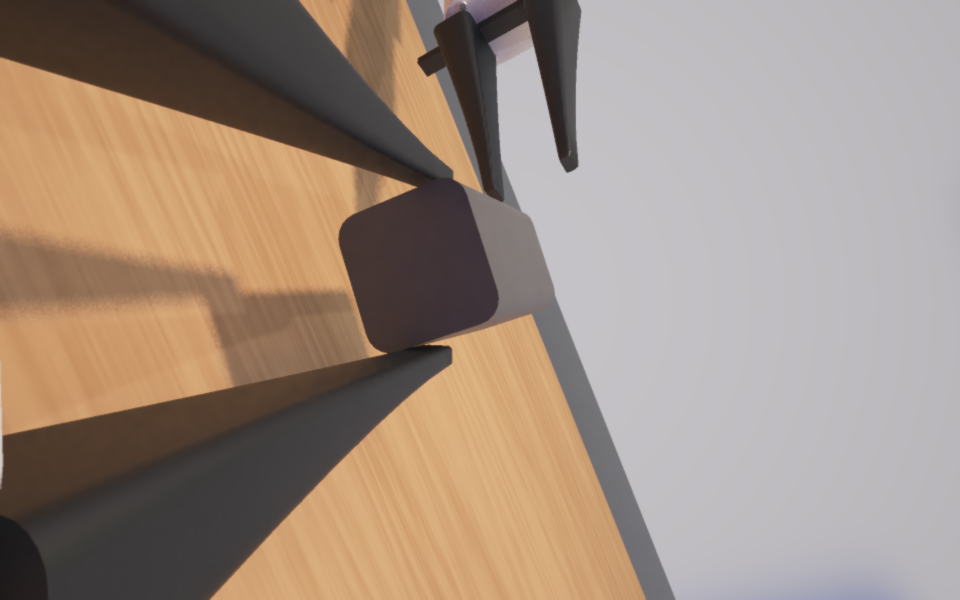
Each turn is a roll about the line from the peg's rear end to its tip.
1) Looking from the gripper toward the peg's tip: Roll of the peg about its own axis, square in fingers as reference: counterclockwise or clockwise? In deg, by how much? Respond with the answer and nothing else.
Counterclockwise, 19°
